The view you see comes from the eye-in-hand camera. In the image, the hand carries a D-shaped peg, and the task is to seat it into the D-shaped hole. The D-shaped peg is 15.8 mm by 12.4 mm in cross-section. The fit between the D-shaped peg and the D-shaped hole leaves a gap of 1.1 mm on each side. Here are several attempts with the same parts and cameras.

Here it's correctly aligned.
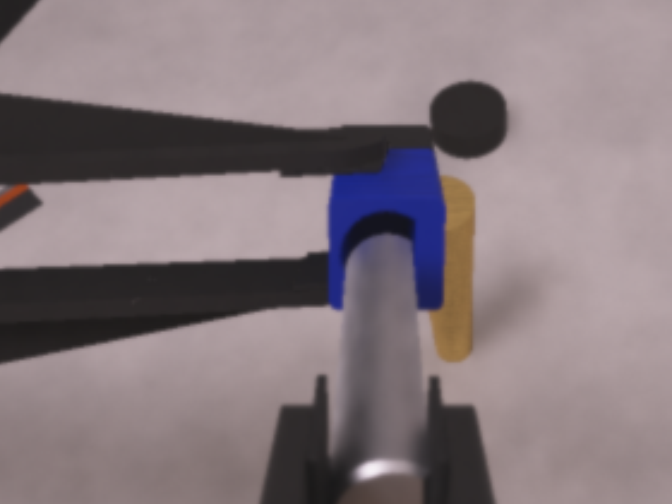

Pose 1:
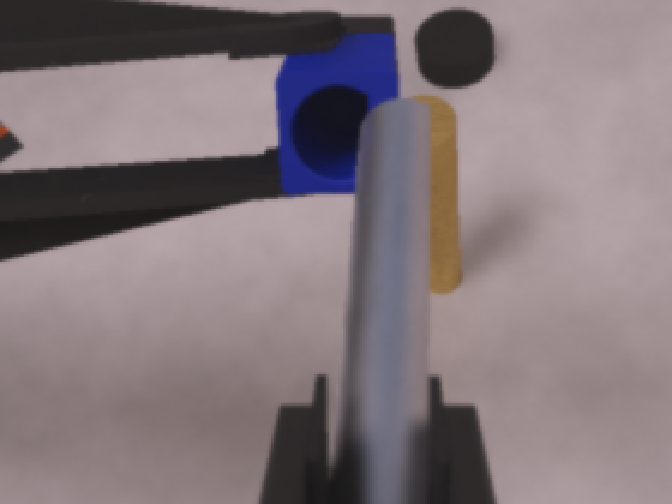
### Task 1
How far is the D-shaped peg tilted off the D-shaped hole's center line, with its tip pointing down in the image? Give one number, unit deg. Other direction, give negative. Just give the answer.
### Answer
-19
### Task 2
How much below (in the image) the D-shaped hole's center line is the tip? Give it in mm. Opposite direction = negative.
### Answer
-4
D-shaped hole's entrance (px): x=339, y=134

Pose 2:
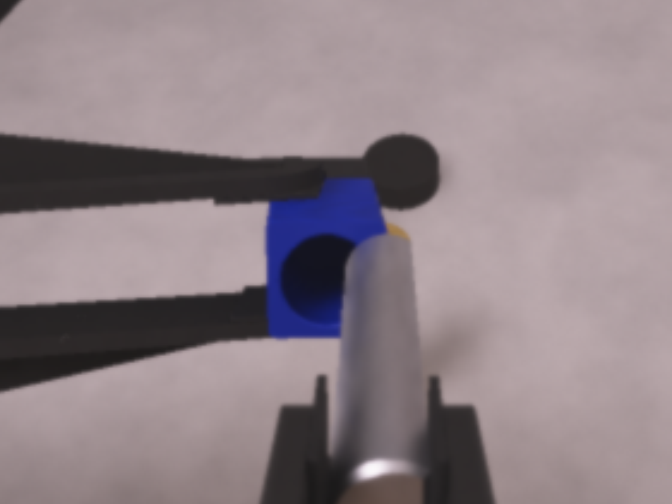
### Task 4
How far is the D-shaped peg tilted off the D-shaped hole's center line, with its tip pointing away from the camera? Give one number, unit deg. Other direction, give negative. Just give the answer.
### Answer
-3
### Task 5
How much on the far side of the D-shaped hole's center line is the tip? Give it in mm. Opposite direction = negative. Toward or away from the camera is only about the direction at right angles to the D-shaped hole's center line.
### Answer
0
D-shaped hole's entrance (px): x=327, y=281

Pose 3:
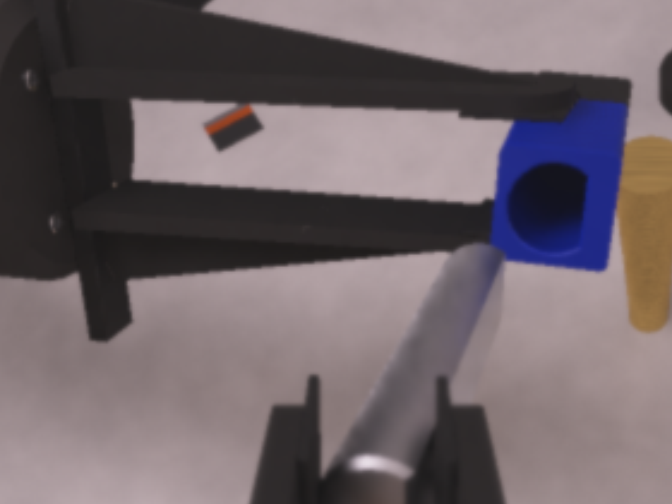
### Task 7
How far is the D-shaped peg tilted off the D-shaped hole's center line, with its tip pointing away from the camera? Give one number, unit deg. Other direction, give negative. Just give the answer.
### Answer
3
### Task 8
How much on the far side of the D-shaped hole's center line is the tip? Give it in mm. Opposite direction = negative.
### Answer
14
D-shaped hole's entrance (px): x=554, y=209

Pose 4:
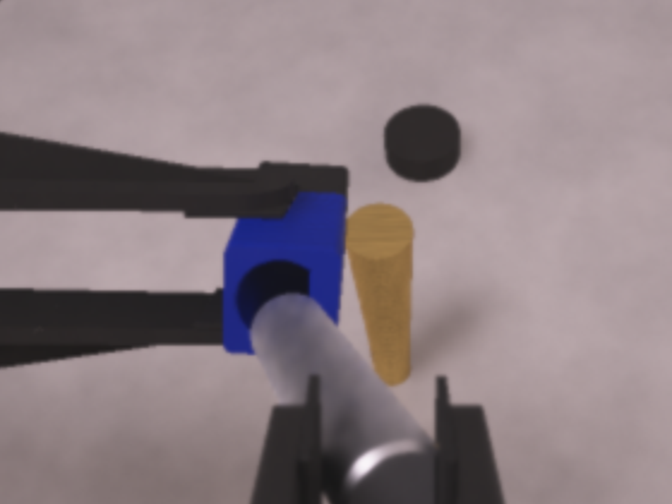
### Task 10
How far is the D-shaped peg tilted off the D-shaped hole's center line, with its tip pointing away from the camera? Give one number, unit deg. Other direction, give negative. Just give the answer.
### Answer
11
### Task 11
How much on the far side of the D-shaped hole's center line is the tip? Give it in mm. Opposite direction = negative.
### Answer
1
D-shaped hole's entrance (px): x=281, y=303

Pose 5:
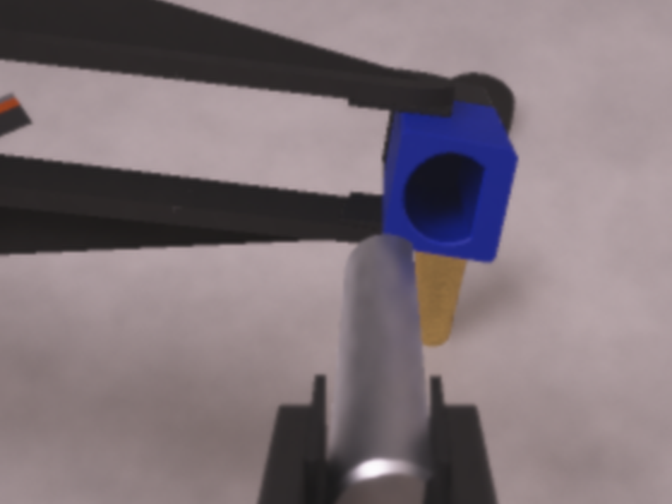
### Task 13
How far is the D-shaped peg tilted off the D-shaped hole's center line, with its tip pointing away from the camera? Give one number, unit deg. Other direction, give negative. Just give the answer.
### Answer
0
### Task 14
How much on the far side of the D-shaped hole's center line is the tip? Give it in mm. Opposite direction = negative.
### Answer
9
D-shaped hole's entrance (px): x=449, y=199
